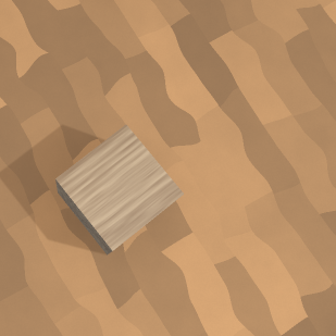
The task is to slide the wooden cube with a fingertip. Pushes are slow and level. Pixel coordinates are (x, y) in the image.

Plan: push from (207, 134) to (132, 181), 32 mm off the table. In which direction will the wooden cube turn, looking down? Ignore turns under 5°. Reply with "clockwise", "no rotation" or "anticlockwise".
no rotation
